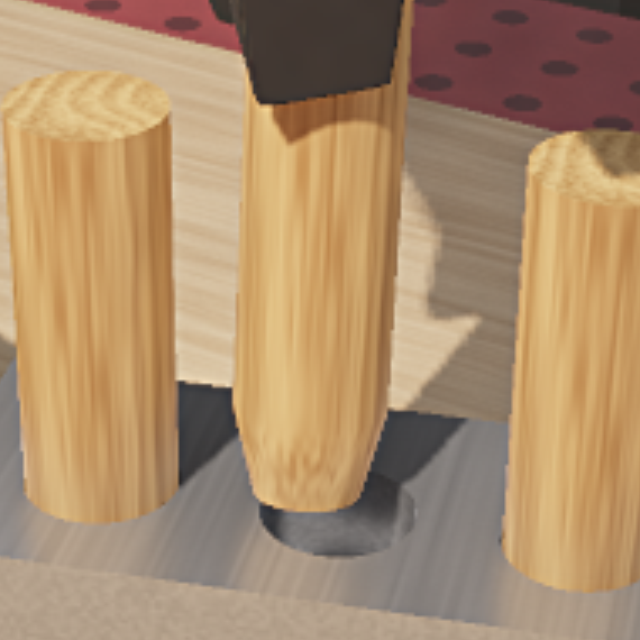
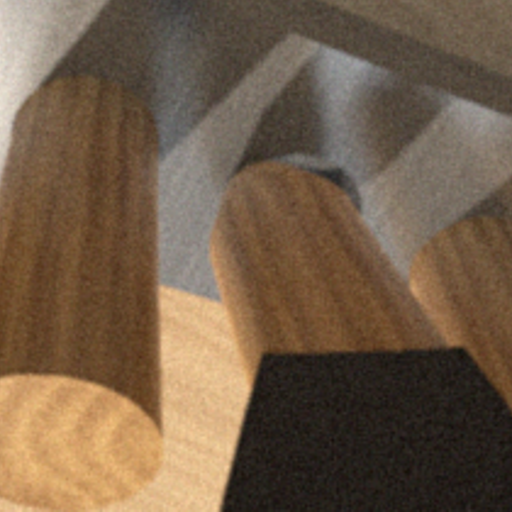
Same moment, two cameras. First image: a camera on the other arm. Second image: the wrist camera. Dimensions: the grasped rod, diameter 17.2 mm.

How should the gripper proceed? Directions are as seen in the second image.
Tilt the grasped rod's rear end 6° to the left and 10° away from the viewer, pivoting on its leading end. Move the grasped rod 2.6 mm to the right and 3.0 mm away from the viewer. Then push it straight in.
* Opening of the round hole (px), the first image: (338, 510)
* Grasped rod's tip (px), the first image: (306, 491)
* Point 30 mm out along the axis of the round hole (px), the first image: (343, 276)
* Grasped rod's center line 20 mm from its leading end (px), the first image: (314, 321)
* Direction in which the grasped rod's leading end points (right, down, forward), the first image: [-0.07, 0.94, 0.33]
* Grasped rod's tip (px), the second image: (269, 206)
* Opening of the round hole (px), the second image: (292, 214)
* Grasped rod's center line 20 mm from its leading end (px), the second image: (305, 283)
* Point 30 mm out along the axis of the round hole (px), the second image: (330, 387)
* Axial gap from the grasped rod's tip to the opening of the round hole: 1.4 mm
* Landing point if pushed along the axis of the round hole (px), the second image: (267, 199)
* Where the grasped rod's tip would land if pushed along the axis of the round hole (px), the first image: (306, 501)
